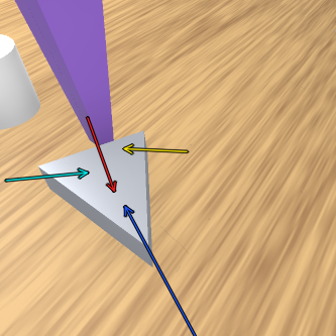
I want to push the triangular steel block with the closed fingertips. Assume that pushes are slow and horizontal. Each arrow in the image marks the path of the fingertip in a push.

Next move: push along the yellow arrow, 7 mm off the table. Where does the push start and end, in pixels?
From (187, 151) to (124, 148)

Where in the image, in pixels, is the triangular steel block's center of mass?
(112, 186)

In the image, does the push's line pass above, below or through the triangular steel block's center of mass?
Above it

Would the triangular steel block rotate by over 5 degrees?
Yes
